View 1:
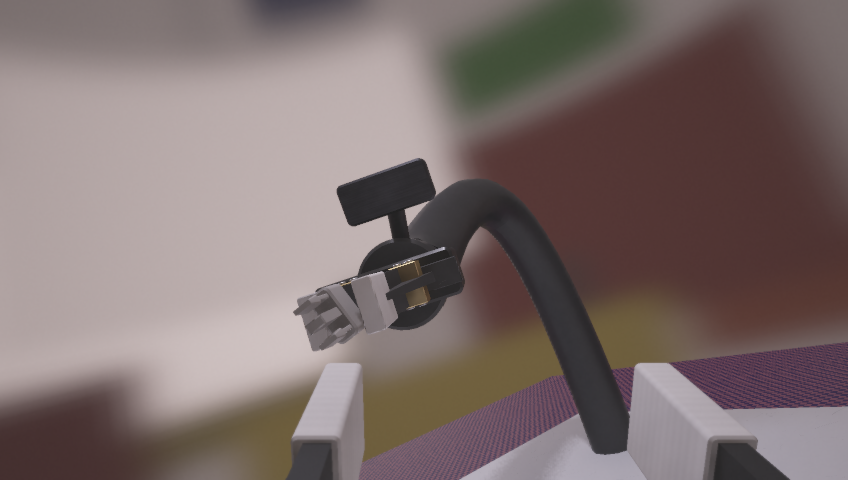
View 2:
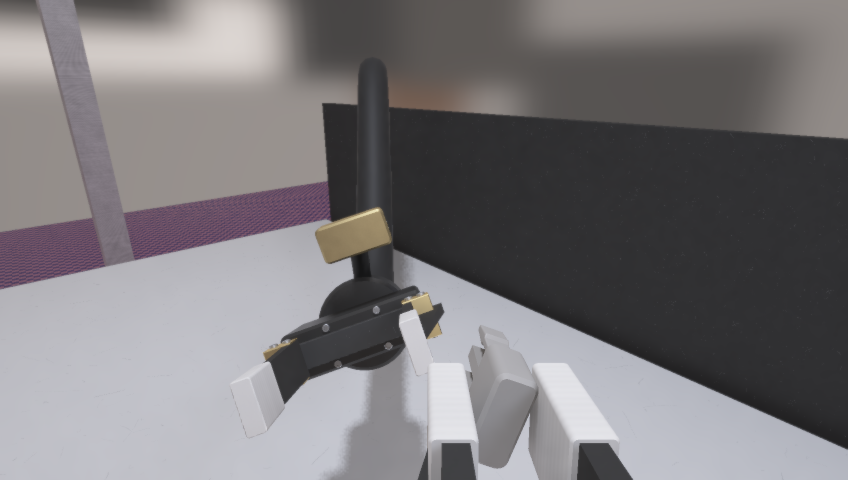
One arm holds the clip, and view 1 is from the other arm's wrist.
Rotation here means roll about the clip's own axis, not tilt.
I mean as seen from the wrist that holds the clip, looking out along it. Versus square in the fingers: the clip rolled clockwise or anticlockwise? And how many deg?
20 deg clockwise
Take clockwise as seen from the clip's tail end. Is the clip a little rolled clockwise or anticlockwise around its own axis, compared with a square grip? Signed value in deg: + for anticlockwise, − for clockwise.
-20
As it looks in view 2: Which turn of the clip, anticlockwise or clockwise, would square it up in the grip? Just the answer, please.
Anticlockwise
